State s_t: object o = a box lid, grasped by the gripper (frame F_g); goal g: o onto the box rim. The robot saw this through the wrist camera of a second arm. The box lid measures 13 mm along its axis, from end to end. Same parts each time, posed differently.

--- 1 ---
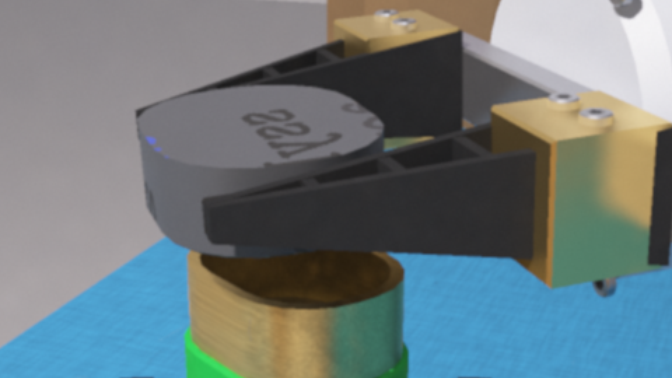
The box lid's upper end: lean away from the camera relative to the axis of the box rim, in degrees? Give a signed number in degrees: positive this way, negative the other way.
-1
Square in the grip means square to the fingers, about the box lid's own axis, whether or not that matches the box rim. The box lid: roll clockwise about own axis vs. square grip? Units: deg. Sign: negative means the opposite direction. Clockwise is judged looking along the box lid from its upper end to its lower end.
0
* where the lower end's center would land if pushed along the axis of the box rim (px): [264, 278]

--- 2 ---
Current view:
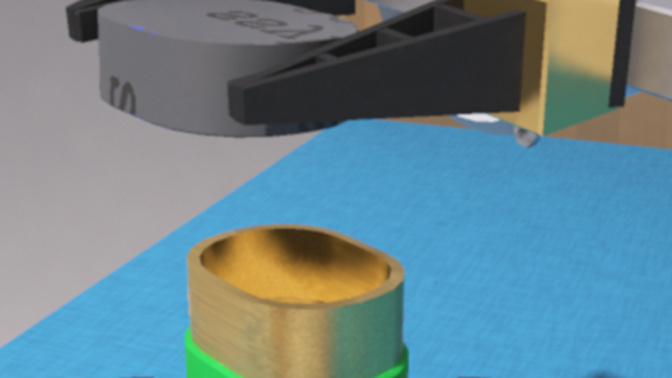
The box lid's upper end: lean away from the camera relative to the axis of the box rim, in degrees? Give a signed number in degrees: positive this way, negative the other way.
1
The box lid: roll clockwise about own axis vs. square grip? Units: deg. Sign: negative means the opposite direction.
0
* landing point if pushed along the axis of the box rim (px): [230, 257]

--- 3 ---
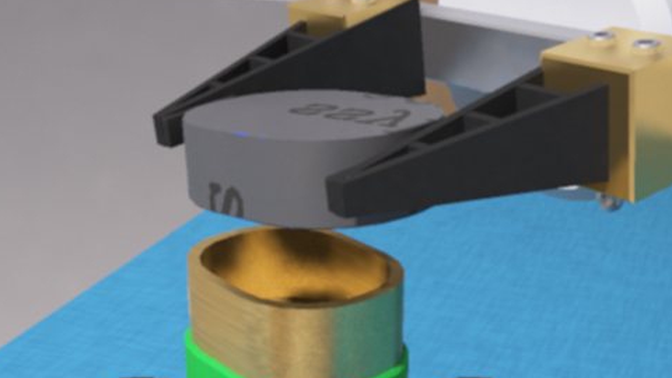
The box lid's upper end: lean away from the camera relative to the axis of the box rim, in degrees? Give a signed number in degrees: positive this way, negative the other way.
4
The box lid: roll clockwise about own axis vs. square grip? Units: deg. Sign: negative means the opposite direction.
-8
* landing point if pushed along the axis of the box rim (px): [315, 260]

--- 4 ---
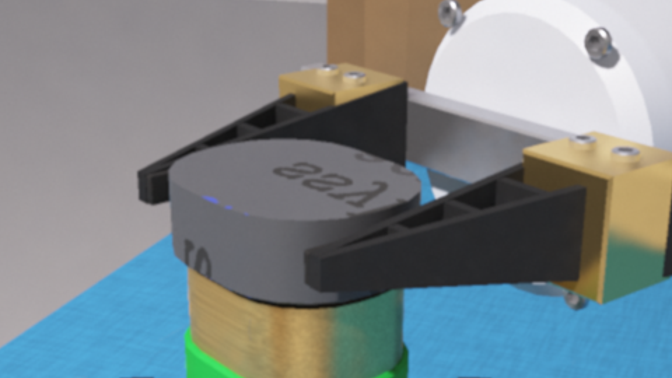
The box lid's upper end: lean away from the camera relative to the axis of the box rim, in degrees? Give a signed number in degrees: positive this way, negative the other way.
0
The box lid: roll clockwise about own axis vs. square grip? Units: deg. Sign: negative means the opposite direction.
0
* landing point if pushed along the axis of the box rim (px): [293, 262]

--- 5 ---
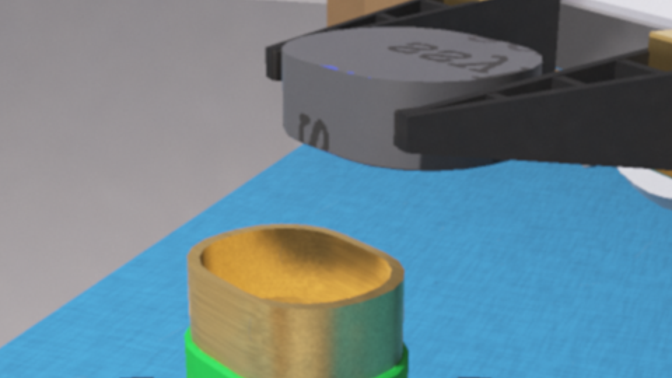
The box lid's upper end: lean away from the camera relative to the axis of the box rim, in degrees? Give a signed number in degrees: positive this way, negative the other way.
0
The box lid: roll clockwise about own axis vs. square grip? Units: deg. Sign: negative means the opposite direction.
-12
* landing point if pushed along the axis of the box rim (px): [404, 251]

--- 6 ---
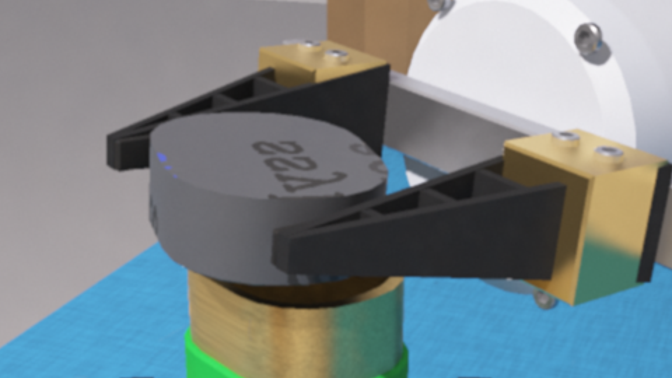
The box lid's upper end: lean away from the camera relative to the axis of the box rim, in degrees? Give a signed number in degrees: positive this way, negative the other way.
-1
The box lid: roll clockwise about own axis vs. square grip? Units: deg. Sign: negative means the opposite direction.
21
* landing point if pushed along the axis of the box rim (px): [262, 272]

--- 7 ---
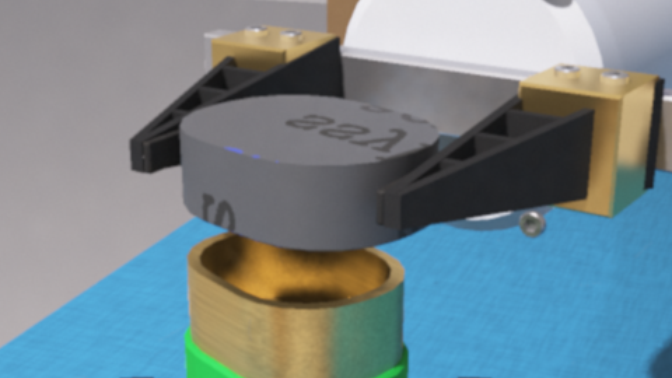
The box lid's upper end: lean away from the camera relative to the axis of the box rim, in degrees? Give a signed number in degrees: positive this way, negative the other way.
0
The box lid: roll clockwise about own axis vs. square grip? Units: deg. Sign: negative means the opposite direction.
12
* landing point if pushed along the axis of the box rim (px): [308, 257]

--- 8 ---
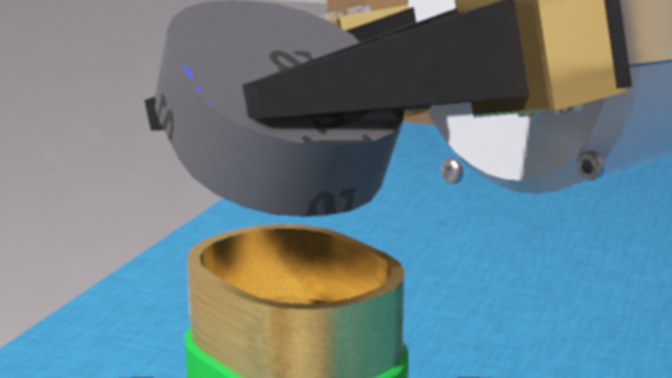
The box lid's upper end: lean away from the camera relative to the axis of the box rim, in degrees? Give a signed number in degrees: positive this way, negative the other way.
-16
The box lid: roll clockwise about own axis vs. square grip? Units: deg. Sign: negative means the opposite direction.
13
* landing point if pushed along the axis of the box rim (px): [269, 250]
